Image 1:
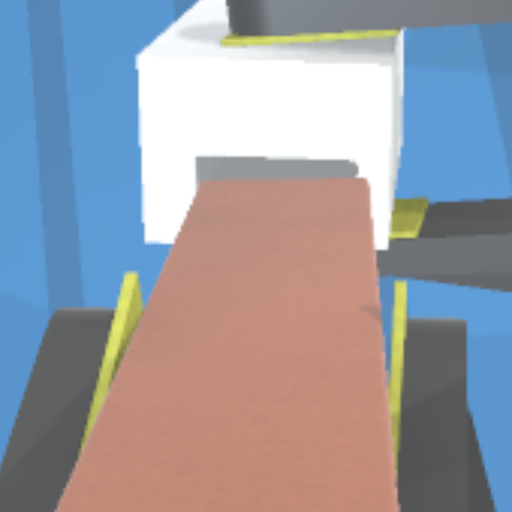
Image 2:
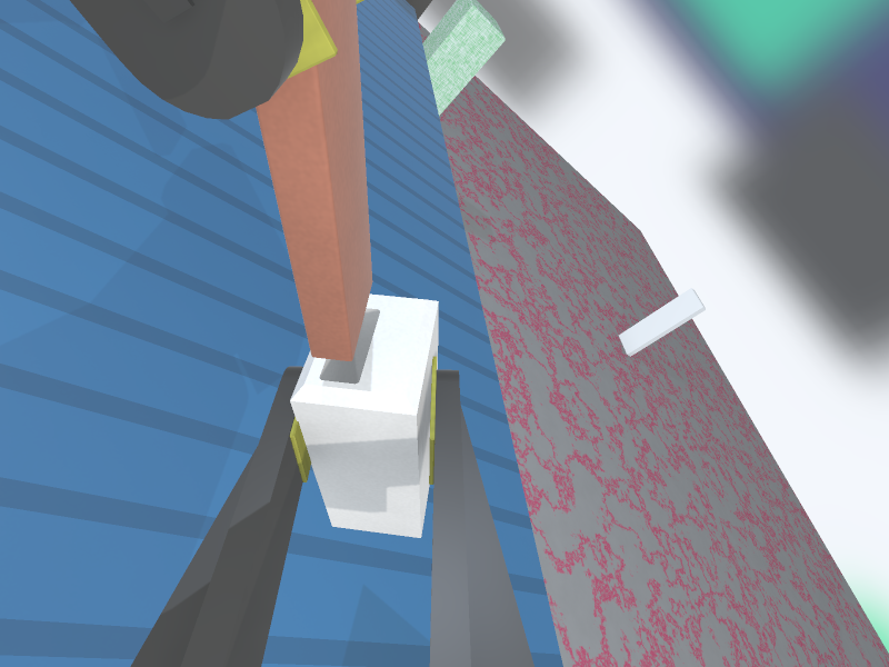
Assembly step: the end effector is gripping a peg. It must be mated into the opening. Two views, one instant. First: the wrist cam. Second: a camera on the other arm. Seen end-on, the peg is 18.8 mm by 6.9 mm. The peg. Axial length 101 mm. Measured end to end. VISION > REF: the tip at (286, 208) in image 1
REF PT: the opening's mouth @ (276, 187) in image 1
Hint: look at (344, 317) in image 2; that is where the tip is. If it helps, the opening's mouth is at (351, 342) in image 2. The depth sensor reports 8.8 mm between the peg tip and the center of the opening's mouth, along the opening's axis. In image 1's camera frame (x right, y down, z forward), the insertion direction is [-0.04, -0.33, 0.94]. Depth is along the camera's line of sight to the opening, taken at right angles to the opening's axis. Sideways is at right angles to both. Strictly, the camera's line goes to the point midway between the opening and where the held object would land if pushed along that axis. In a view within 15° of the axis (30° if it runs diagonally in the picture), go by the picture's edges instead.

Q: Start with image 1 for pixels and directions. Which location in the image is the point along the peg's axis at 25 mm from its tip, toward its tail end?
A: (276, 269)

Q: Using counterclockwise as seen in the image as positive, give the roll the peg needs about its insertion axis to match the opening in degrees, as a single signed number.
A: -2

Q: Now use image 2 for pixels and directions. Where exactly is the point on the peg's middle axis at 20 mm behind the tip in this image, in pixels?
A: (332, 228)

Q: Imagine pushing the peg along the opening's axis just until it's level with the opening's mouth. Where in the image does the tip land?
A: (349, 350)

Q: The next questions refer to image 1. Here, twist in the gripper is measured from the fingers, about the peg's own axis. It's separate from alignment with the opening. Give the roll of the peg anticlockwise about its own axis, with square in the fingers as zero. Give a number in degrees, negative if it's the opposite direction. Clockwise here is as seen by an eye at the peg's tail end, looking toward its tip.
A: 2

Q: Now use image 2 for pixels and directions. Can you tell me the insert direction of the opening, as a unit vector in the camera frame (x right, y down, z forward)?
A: [-0.02, 0.68, 0.73]

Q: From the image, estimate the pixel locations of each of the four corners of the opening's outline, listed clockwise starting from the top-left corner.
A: (345, 306), (380, 309), (358, 384), (318, 379)

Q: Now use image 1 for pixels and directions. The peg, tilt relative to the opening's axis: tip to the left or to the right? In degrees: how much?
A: left, 3°

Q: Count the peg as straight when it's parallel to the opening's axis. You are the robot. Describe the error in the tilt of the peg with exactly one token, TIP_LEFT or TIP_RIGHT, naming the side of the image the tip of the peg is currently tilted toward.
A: TIP_LEFT

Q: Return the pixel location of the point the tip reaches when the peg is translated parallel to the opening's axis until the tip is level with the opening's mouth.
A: (294, 186)

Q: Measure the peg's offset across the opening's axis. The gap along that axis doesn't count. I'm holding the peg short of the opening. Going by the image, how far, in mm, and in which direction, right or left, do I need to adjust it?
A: 1.9 mm, left

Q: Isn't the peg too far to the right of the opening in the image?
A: Yes

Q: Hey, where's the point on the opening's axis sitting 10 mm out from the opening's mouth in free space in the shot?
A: (265, 212)

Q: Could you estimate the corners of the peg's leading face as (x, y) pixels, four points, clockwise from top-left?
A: (203, 183), (365, 180), (366, 232), (206, 235)

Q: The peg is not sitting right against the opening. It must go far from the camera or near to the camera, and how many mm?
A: Far from the camera, by 0.9 mm.

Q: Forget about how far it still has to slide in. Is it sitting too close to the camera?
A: Yes

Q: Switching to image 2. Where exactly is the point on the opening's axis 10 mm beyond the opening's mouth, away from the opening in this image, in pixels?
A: (345, 304)

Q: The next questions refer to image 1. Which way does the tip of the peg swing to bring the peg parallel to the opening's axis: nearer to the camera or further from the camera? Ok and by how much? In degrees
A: nearer, 5°

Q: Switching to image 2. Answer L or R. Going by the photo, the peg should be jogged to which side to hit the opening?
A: R

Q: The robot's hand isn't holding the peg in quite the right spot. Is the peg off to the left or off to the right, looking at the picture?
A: It's off to the left.
